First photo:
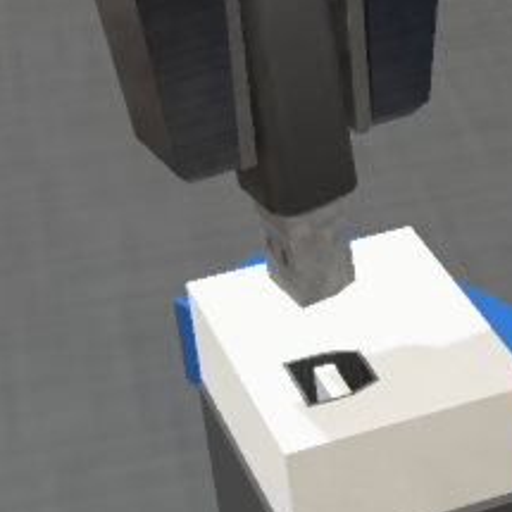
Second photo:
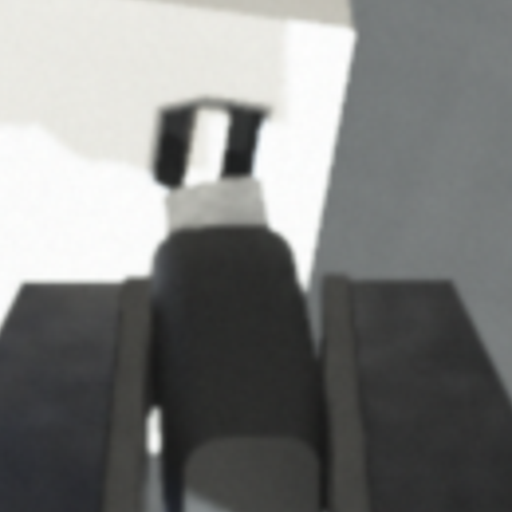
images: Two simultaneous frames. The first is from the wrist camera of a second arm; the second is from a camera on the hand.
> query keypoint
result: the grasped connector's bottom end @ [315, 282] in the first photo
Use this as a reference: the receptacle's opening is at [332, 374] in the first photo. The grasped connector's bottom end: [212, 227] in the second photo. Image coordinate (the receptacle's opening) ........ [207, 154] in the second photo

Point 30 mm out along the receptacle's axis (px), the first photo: [304, 132]
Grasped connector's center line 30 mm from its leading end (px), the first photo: [270, 28]
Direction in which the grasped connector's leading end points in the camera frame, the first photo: [0.11, 0.79, 0.60]
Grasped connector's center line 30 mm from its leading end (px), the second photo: [240, 426]
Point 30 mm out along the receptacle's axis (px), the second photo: [209, 327]
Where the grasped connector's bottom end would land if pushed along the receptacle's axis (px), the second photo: [211, 165]
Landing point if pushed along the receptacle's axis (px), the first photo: [325, 371]
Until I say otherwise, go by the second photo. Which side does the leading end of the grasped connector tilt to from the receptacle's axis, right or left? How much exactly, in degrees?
Left, 3°
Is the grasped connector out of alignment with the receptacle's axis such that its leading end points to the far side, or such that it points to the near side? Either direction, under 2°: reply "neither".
neither
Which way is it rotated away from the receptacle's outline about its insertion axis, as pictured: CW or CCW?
CCW
